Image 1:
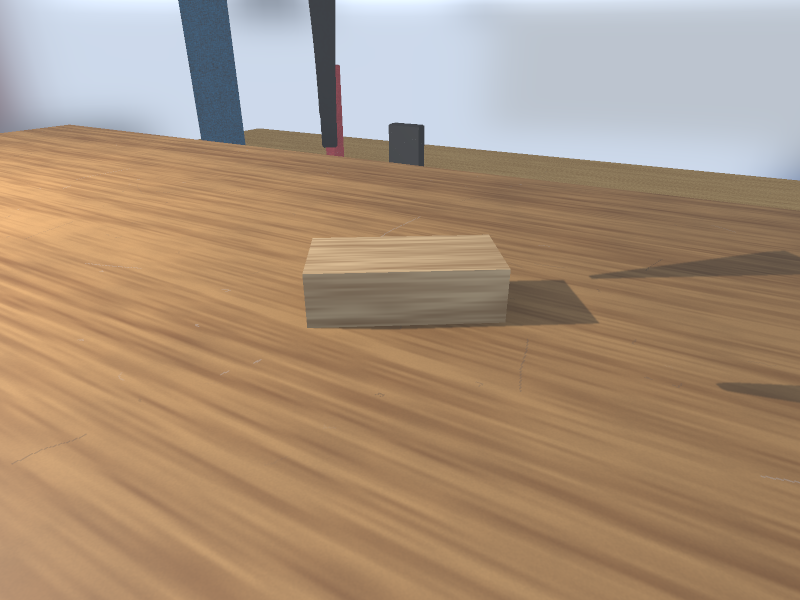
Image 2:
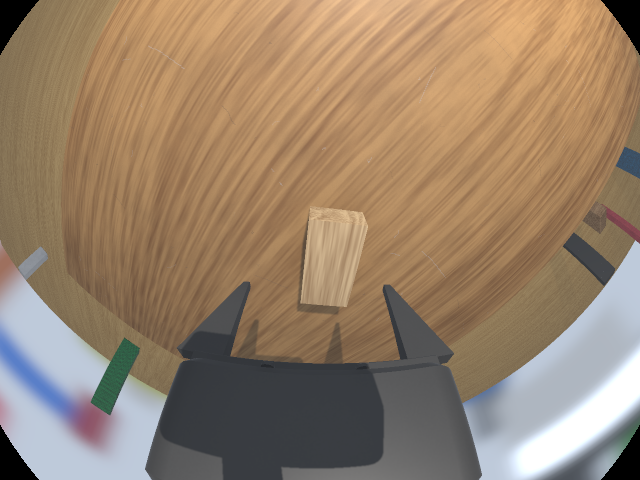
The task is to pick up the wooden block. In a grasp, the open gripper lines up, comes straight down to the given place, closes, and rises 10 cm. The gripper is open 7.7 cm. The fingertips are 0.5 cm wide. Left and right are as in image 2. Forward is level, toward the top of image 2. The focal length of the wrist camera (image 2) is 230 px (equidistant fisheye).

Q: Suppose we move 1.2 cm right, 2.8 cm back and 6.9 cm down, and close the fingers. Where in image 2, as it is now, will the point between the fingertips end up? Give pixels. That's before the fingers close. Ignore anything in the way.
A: (332, 257)

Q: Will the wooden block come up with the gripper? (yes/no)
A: yes

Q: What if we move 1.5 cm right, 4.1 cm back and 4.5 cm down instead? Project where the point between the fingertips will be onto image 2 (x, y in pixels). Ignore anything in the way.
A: (335, 286)

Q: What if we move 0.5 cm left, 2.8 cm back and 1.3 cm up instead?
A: (307, 334)

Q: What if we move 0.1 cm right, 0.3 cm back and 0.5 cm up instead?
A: (317, 297)

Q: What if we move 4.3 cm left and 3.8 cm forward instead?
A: (230, 227)
